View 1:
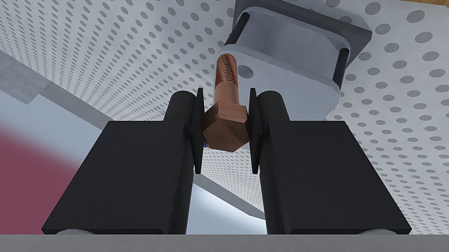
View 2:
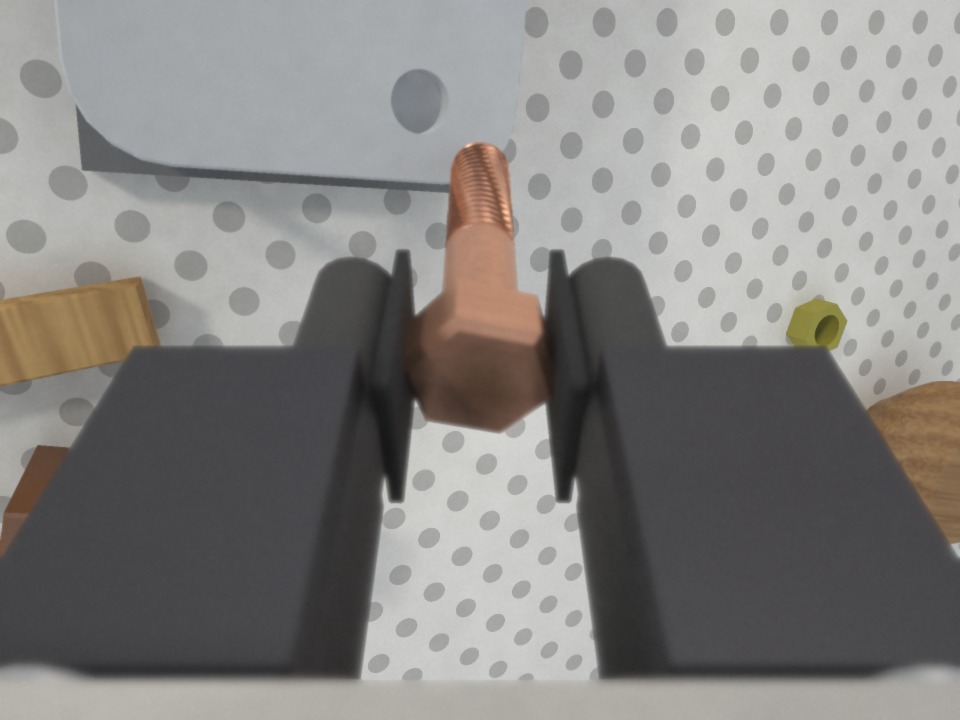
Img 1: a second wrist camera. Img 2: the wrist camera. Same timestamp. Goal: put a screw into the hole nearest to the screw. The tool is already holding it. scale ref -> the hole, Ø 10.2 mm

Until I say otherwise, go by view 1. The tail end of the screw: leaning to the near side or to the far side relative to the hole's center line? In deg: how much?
Near side, 28°
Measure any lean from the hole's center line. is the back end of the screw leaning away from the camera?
no
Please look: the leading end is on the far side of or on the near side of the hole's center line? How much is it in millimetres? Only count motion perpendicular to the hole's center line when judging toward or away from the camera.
Near side, 8.0 mm
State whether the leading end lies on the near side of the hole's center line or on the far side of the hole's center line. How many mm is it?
Near side, 8.0 mm
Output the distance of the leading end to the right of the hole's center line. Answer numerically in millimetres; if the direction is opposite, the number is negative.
-10.8
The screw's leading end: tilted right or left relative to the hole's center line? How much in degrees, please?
Left, 14°
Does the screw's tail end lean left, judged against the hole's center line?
No
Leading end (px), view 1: [226, 62]
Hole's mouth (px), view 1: [244, 72]
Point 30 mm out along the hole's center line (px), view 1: [223, 115]
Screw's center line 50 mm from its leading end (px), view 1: [226, 128]
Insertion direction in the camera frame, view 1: [0.39, -0.82, 0.42]
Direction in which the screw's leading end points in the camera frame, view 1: [0.00, -0.65, 0.76]
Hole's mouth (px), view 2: [420, 101]
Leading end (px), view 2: [480, 168]
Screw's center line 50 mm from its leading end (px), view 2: [480, 363]
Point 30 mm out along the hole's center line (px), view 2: [492, 90]
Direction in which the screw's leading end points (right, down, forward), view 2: [0.00, -0.65, 0.76]
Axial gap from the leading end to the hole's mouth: 6.6 mm
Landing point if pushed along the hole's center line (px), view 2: [465, 167]
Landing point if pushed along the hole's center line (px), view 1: [231, 53]
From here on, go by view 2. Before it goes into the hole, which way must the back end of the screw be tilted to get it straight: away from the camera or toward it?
The back end must be tilted 23° away from the camera.
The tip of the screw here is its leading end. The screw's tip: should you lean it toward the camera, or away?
toward
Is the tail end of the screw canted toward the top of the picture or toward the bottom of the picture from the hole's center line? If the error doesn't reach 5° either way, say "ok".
Down
